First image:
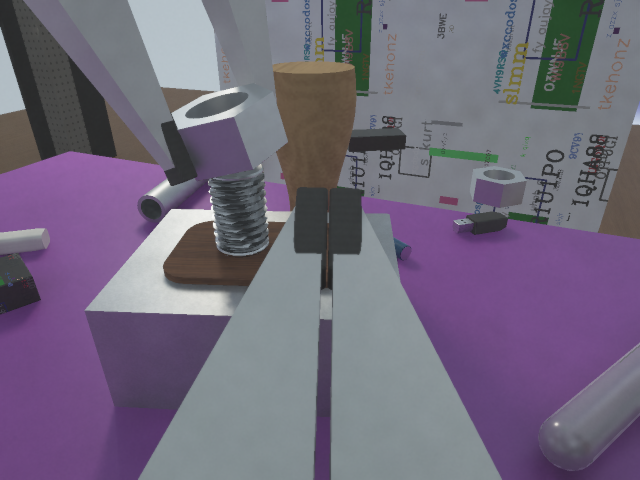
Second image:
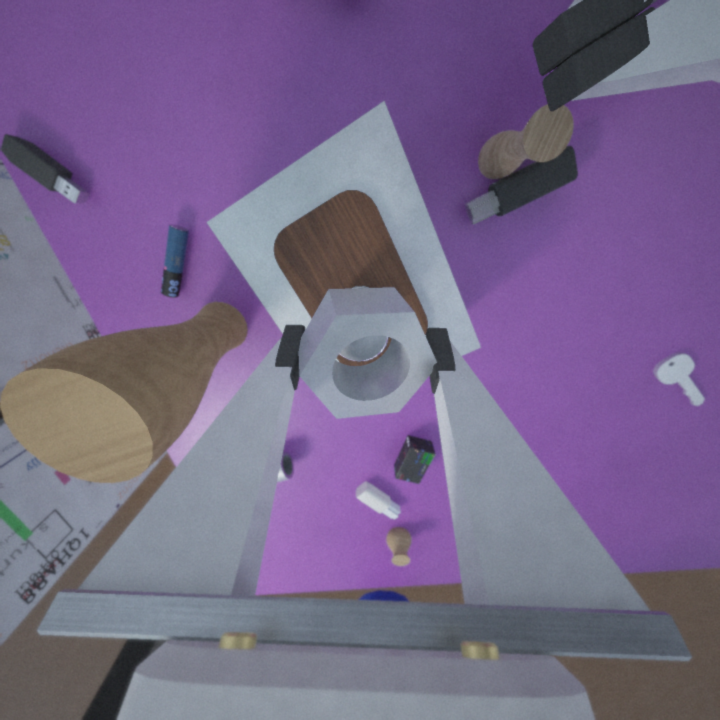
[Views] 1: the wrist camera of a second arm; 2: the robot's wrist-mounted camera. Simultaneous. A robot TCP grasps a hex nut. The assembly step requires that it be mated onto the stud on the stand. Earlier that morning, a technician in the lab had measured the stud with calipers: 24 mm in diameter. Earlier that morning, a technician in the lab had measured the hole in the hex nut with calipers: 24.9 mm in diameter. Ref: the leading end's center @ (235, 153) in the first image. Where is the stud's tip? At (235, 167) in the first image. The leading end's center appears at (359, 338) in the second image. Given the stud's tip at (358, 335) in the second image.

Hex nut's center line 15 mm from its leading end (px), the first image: (222, 118)
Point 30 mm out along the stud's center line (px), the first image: (227, 91)
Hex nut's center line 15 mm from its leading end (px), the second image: (368, 360)
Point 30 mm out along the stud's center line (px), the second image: (355, 371)
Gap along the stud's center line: 6 mm
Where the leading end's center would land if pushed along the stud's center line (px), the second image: (360, 332)
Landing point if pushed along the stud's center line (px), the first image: (236, 168)
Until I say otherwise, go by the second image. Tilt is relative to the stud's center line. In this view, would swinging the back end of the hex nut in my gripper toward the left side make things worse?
No
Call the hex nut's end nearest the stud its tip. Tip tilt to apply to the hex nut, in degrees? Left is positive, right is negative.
-13°
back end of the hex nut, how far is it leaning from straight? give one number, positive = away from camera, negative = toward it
+7°
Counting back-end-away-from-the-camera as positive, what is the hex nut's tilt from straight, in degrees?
7 degrees
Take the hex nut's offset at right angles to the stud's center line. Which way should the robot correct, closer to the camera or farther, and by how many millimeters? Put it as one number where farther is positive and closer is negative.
+1 mm
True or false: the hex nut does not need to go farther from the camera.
False
